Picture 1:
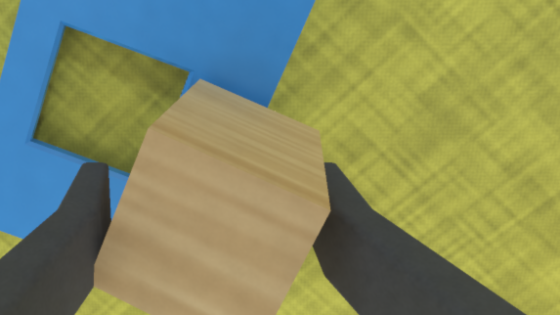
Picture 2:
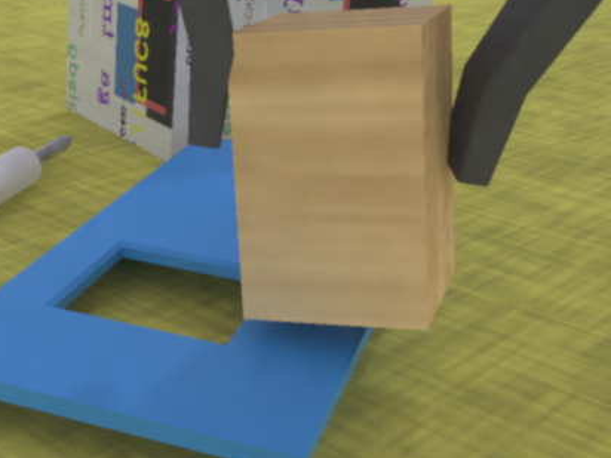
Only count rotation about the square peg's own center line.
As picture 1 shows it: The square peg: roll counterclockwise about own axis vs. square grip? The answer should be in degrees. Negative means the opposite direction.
-21.6
